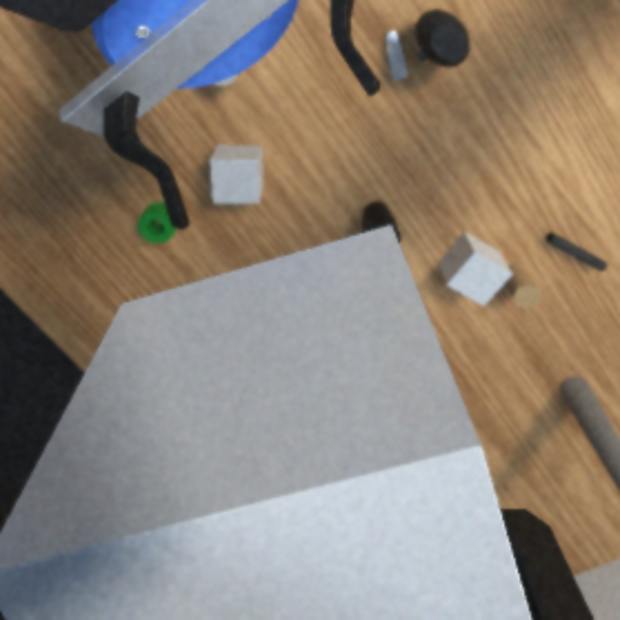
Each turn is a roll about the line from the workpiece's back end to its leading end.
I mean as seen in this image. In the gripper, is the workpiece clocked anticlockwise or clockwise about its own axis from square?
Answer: Anticlockwise
